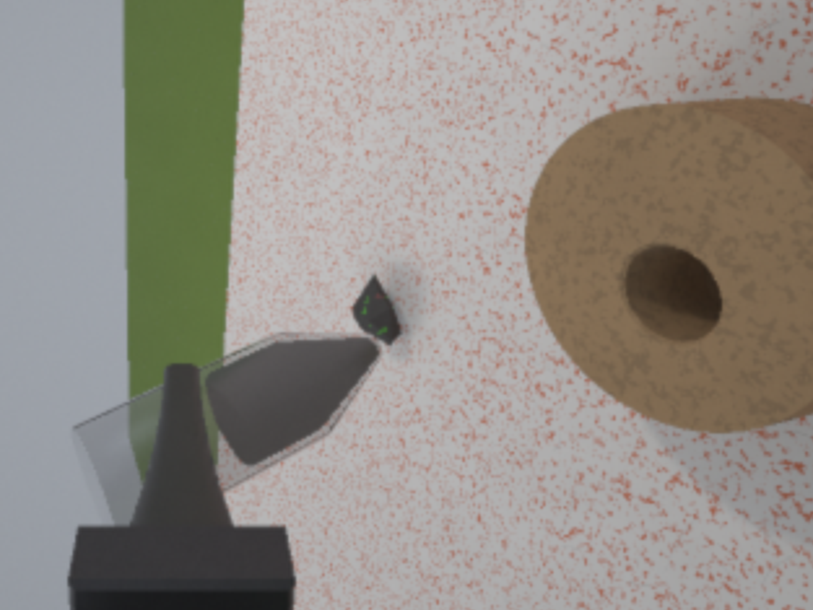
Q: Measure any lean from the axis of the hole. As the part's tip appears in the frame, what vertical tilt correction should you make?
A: Tip tilted down

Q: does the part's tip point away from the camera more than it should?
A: yes

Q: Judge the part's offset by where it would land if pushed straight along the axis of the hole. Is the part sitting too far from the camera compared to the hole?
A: Yes
